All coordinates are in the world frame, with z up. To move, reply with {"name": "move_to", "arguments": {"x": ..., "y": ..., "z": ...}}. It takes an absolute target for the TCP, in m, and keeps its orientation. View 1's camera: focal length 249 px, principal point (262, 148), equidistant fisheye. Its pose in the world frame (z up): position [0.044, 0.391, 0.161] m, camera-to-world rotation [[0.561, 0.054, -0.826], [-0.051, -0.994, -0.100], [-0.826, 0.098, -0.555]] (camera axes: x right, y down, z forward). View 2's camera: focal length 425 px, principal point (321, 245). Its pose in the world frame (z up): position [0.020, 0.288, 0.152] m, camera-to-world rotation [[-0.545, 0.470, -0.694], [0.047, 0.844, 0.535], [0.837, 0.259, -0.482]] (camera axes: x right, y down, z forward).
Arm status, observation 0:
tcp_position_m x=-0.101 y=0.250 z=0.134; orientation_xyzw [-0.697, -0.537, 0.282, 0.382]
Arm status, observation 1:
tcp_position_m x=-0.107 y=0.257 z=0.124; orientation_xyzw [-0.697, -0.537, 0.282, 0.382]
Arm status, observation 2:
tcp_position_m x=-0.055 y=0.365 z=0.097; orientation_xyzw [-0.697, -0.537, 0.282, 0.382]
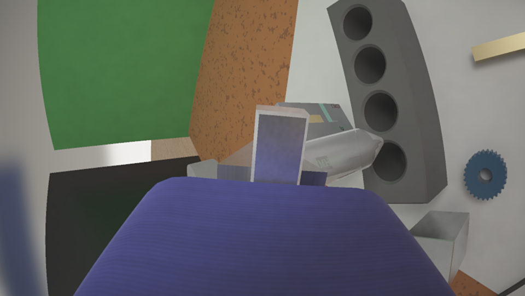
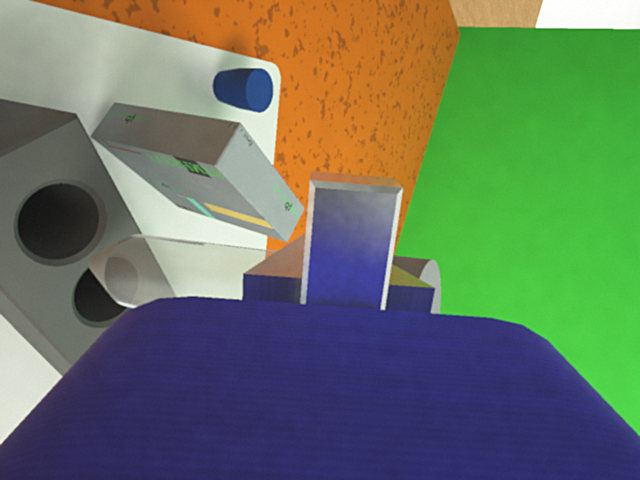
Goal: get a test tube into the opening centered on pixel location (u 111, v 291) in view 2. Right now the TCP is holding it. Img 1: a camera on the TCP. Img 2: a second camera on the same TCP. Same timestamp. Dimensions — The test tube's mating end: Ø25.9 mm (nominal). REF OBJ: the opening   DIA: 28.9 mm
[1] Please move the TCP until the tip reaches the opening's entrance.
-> {"name": "move_to", "arguments": {"x": -0.060, "y": 0.385, "z": 0.089}}

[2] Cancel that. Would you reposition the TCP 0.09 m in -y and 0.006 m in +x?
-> {"name": "move_to", "arguments": {"x": -0.049, "y": 0.275, "z": 0.097}}
